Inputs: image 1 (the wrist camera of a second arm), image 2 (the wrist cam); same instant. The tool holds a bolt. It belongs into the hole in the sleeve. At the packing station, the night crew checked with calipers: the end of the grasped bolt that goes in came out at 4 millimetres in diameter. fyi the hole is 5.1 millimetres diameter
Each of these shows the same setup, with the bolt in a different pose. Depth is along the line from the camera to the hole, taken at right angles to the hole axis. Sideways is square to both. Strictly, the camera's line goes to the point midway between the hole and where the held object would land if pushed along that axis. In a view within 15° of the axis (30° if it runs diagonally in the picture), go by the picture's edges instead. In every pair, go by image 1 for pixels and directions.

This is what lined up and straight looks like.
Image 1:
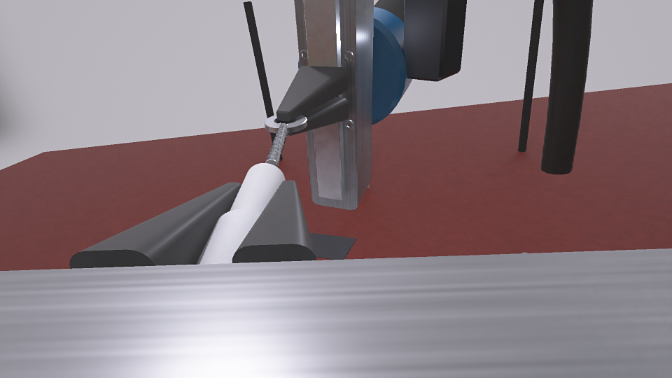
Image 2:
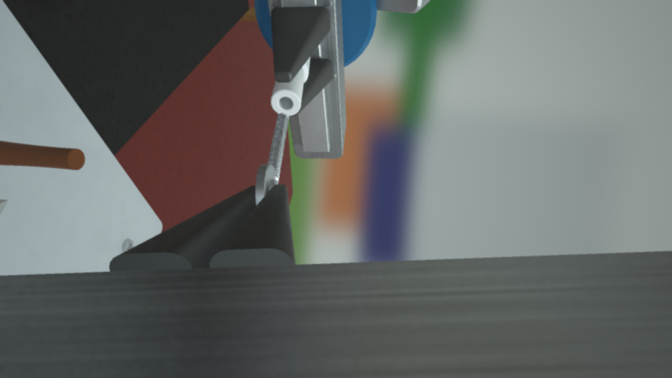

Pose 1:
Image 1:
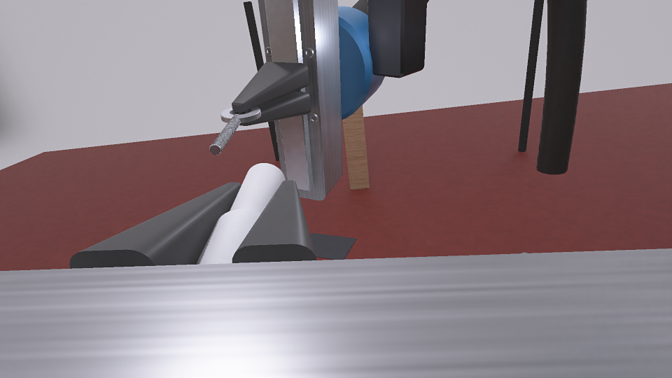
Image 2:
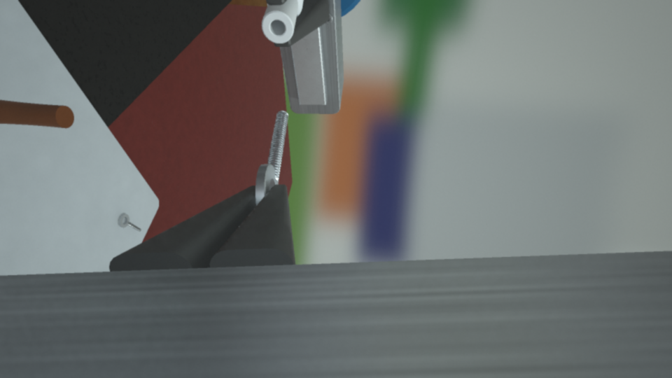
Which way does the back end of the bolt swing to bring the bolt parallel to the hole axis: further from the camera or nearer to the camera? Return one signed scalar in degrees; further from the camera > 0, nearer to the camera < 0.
0
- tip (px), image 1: x=215, y=150
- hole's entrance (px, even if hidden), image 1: x=266, y=179
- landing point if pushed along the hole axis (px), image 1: x=192, y=181

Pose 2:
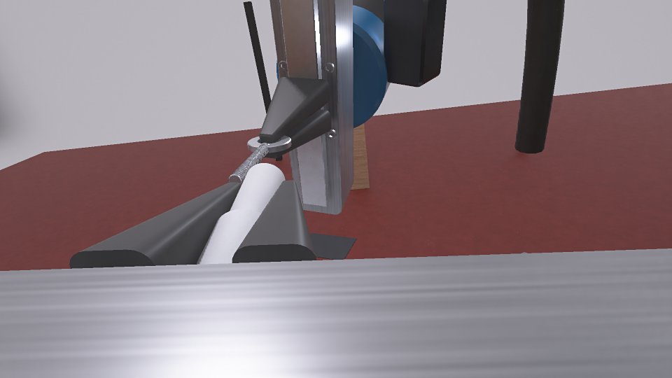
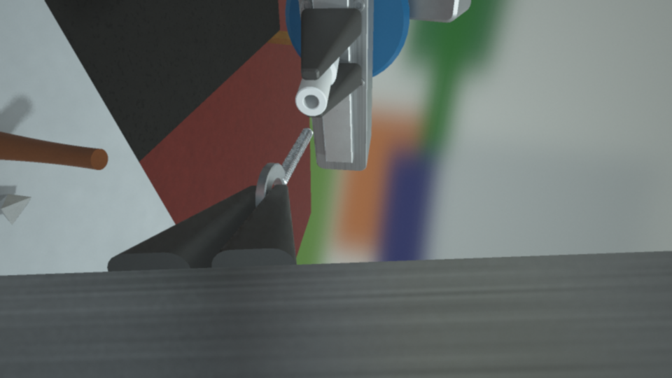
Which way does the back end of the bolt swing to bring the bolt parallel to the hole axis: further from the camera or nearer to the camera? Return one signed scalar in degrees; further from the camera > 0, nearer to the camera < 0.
-3
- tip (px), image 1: x=234, y=180
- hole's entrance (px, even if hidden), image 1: x=266, y=179
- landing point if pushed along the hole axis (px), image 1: x=232, y=186

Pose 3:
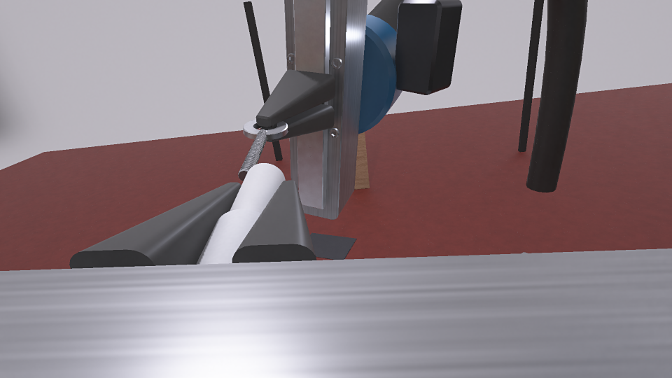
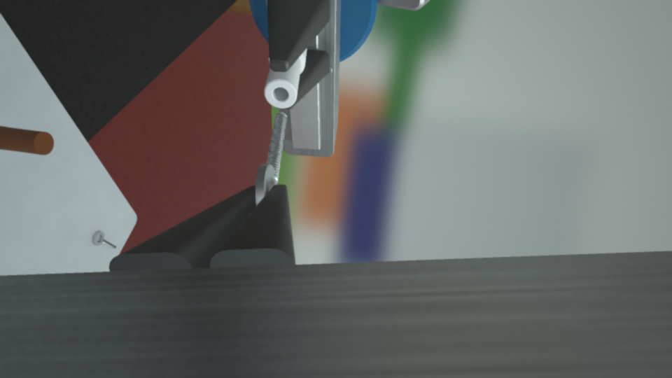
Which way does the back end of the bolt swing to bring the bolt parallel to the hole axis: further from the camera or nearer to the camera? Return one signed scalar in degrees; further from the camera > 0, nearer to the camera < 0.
0
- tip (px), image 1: x=244, y=176
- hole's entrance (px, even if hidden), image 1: x=266, y=179
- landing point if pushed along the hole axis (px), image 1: x=242, y=180

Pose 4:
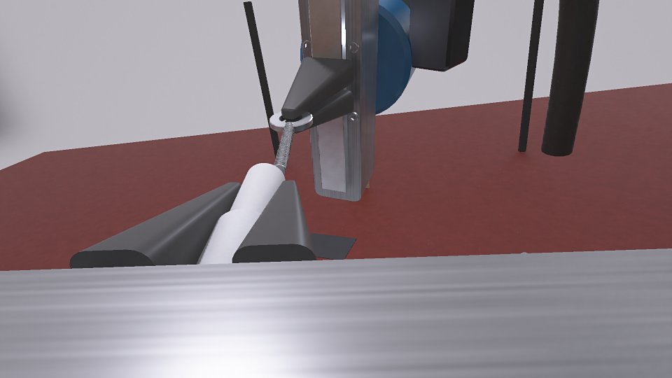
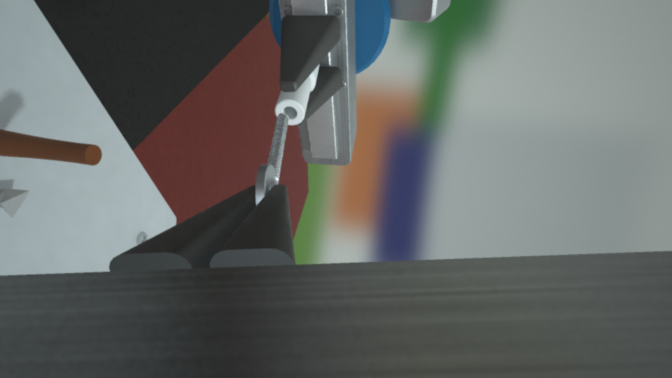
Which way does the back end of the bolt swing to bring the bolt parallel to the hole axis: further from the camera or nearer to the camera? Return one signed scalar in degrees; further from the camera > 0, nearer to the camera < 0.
3
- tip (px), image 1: x=279, y=170
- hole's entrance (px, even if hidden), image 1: x=266, y=179
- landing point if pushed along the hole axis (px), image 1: x=275, y=181

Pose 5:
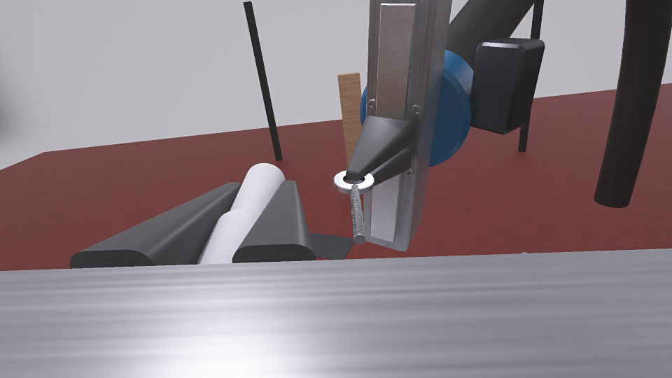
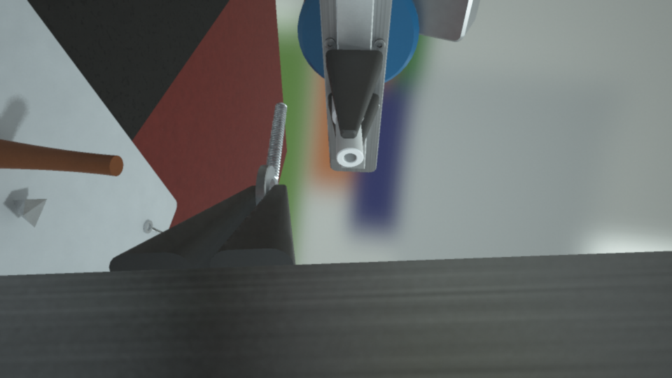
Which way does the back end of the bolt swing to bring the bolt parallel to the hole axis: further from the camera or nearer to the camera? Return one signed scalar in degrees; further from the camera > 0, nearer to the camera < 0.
0
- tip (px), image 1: x=359, y=239
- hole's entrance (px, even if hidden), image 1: x=266, y=179
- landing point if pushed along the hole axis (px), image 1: x=359, y=240
